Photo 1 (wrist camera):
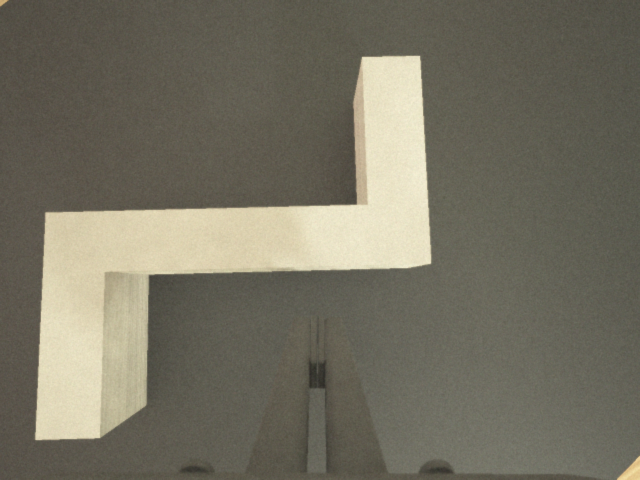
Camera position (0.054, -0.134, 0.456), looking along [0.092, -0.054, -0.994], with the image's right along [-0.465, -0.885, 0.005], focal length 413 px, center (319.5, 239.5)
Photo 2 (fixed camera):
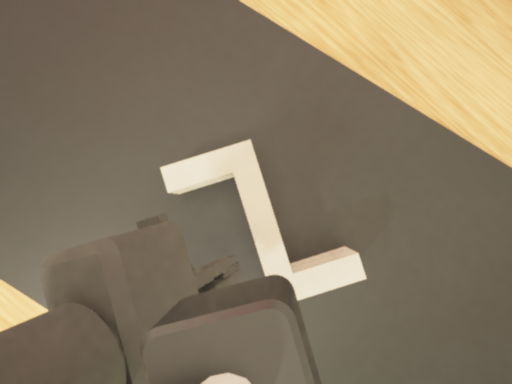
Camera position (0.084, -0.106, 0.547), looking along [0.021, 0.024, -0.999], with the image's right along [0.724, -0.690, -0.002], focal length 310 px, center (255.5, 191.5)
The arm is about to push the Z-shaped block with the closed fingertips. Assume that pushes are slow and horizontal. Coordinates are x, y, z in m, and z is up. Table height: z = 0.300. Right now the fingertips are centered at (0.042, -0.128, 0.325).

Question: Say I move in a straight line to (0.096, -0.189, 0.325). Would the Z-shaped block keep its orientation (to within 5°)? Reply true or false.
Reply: false
